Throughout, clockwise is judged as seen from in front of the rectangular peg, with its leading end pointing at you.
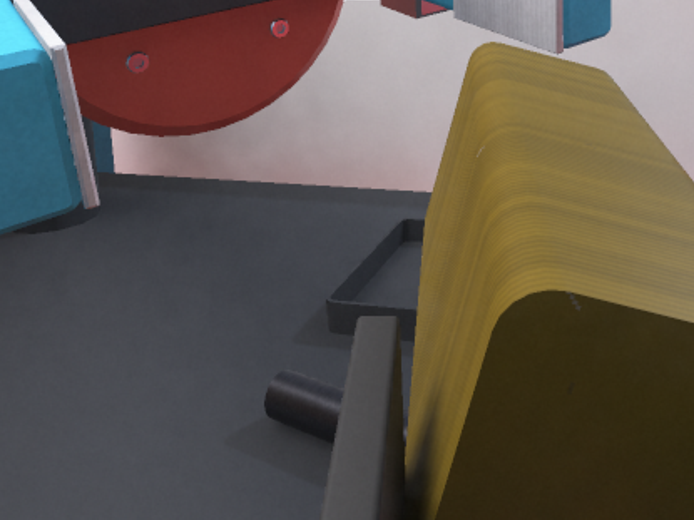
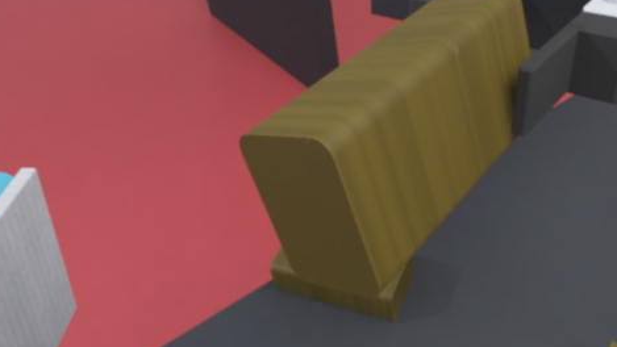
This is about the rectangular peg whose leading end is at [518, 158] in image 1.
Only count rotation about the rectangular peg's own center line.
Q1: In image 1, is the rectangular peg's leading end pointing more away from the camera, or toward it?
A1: away

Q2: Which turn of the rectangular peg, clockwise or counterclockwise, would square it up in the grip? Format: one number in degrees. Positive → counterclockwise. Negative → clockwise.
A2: -16
